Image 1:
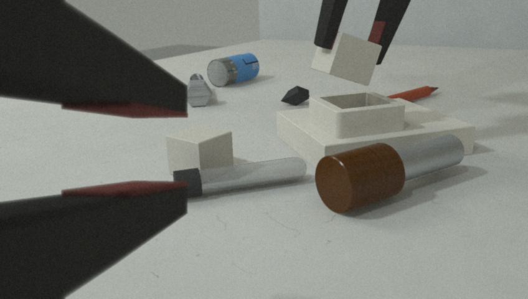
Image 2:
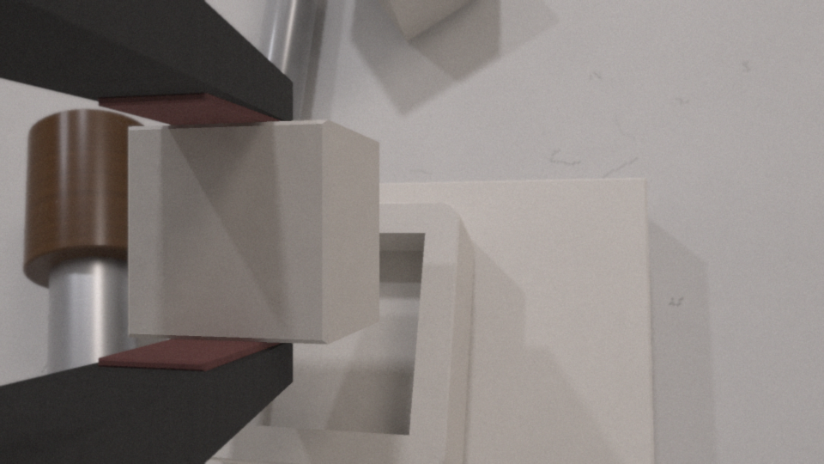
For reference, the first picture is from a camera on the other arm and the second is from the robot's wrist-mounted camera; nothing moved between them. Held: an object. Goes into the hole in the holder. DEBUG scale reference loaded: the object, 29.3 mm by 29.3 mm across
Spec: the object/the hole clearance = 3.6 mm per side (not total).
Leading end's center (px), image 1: (338, 77)
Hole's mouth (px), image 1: (355, 100)
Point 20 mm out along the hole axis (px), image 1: (355, 70)
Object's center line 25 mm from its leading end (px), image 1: (351, 39)
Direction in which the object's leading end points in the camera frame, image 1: [-0.29, 0.94, 0.19]
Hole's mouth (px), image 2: (321, 326)
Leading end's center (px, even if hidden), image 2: (296, 231)
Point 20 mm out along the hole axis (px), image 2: (277, 297)
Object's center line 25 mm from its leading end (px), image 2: (227, 231)
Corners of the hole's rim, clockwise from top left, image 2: (245, 233), (425, 232), (409, 435), (214, 422)
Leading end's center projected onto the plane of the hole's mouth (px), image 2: (329, 262)
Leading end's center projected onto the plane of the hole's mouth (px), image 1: (338, 102)
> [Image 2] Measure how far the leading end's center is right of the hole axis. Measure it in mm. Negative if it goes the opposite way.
1.1
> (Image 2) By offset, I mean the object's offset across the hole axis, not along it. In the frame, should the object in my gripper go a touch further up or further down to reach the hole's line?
down
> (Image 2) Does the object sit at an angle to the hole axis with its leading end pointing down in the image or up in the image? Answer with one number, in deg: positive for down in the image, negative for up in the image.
-20
